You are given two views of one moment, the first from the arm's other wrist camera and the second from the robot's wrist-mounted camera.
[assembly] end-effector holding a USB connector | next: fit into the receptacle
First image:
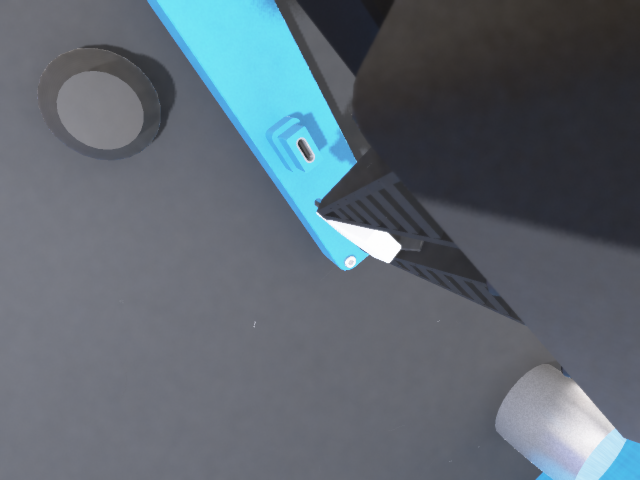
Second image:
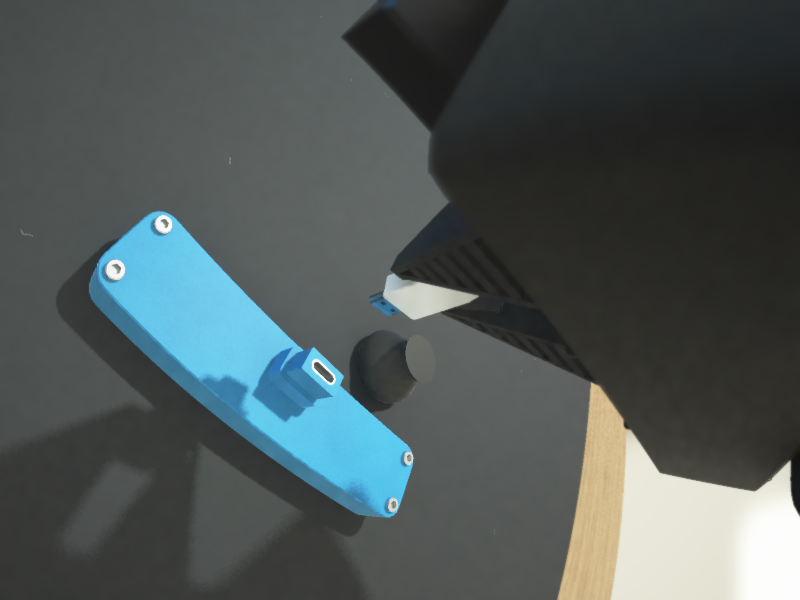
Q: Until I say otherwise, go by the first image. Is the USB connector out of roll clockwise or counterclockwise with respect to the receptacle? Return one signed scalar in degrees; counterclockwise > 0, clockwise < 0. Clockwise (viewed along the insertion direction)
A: 15
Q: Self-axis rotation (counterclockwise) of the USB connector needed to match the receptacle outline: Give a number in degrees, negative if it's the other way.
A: -15
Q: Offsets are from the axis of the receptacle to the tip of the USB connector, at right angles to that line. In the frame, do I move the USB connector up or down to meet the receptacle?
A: up
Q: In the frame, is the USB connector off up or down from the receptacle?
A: down
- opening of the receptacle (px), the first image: (305, 150)
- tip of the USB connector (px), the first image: (324, 207)
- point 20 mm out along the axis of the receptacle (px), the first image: (334, 161)
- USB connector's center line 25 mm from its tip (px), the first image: (372, 238)
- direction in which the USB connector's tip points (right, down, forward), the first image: [-0.46, -0.36, 0.81]
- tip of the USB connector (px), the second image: (379, 306)
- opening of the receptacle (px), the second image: (323, 372)
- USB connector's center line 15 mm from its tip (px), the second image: (425, 289)
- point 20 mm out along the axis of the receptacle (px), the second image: (373, 359)
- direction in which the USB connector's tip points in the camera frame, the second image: [-0.76, 0.28, 0.59]
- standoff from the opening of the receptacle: 23.6 mm
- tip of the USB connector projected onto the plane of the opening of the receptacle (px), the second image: (321, 327)
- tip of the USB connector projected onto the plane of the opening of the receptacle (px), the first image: (292, 187)
